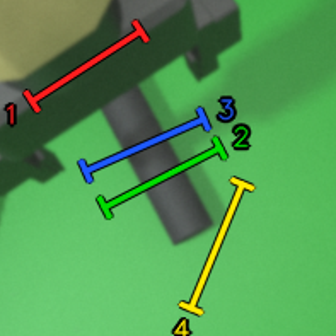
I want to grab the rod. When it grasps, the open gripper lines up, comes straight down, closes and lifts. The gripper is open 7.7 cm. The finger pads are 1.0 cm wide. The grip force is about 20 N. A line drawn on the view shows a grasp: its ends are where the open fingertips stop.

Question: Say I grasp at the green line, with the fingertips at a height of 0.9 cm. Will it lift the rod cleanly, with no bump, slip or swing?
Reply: Yes
